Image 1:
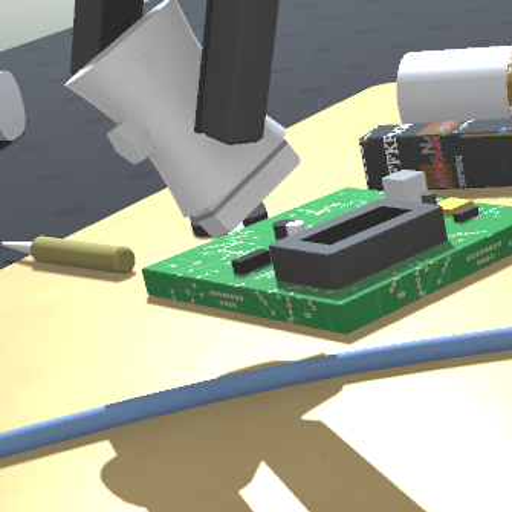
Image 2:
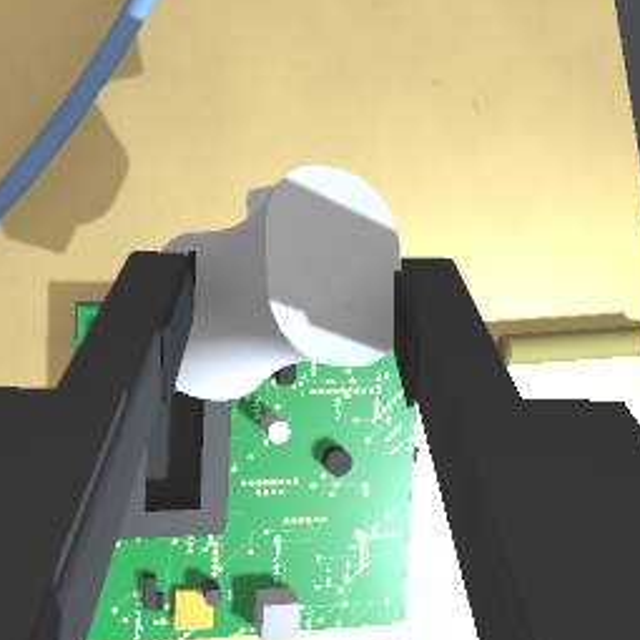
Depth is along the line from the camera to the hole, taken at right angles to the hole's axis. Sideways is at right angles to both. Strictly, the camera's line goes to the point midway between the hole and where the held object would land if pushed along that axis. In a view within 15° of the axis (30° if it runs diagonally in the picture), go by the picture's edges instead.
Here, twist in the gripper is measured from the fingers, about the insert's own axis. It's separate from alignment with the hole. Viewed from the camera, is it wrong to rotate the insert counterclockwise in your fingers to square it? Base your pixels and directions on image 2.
Yes

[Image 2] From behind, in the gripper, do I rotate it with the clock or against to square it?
with

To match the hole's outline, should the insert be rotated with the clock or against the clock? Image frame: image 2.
against

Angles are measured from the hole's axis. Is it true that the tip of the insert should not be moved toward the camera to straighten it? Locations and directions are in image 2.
No

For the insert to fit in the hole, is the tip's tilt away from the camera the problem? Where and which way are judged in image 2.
Yes

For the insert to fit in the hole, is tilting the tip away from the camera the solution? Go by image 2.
No

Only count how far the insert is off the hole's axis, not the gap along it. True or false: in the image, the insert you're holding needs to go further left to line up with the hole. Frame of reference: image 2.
True

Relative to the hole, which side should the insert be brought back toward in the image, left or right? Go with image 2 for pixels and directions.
Left

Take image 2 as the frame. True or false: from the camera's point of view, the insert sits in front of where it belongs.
True

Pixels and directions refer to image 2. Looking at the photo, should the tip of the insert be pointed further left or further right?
It should be pointed further right.
